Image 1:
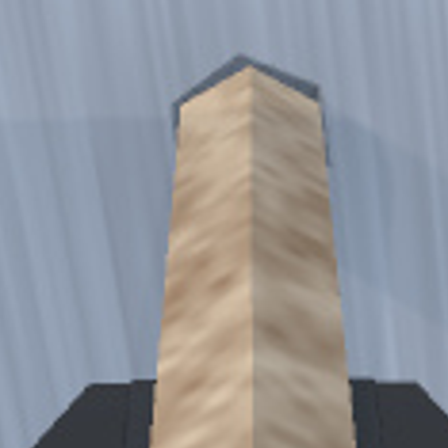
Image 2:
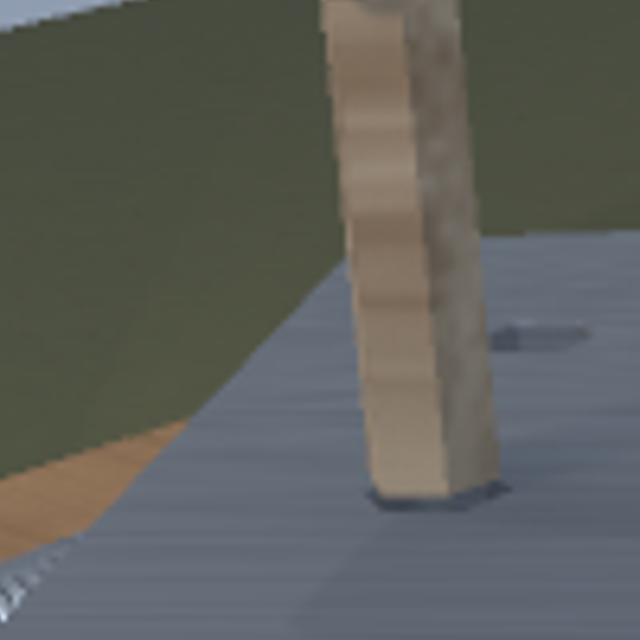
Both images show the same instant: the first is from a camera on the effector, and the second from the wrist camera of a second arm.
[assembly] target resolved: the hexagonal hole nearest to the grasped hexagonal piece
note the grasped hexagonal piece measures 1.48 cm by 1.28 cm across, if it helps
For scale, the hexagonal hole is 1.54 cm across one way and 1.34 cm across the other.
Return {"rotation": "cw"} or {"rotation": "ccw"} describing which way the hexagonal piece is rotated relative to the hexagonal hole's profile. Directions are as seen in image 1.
{"rotation": "cw"}

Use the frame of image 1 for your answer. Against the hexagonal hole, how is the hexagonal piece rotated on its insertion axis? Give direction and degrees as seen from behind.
Clockwise 7°

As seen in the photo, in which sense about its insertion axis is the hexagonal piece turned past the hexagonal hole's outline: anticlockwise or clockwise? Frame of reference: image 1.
clockwise
